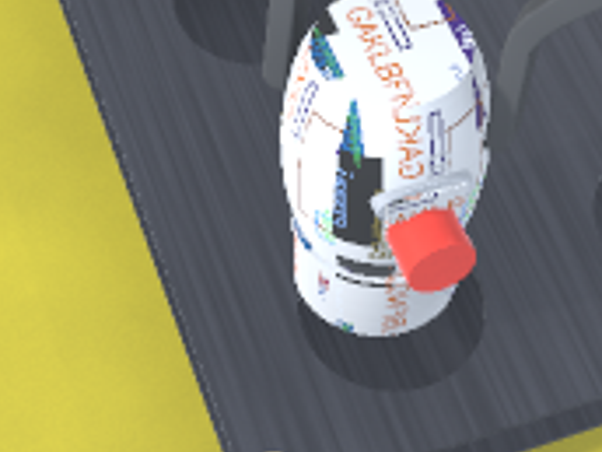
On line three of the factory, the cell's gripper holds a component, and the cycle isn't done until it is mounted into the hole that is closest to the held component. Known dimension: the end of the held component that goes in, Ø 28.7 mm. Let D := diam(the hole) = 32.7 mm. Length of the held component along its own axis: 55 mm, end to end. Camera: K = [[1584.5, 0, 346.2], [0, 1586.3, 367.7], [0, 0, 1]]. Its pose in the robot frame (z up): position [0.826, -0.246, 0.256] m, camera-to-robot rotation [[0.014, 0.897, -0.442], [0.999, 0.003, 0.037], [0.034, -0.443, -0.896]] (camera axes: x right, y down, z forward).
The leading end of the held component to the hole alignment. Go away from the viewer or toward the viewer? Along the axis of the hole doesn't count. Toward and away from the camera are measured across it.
Toward
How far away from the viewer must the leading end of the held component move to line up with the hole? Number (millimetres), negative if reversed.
-5.7
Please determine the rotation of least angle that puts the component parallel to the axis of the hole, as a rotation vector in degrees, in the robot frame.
[0, 6, 0]
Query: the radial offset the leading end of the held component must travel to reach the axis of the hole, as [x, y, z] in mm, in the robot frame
[6.1, 2.8, 0.0]
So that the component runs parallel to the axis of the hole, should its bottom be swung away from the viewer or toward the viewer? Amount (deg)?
Away, 6°
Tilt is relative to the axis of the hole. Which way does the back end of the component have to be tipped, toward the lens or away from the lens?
Toward the lens
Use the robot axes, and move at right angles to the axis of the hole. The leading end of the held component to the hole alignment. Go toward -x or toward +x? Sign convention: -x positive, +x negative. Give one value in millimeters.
-6.1
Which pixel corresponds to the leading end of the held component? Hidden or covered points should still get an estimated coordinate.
[375, 270]
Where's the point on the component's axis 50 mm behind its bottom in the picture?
[390, 70]
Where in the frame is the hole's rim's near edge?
[382, 390]
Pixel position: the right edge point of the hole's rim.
[485, 316]
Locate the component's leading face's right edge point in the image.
[453, 278]
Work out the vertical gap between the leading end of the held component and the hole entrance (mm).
1.6 mm
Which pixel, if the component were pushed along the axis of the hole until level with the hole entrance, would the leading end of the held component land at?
[375, 275]
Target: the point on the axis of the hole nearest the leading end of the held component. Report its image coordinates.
[392, 301]
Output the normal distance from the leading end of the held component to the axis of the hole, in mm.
6.7 mm
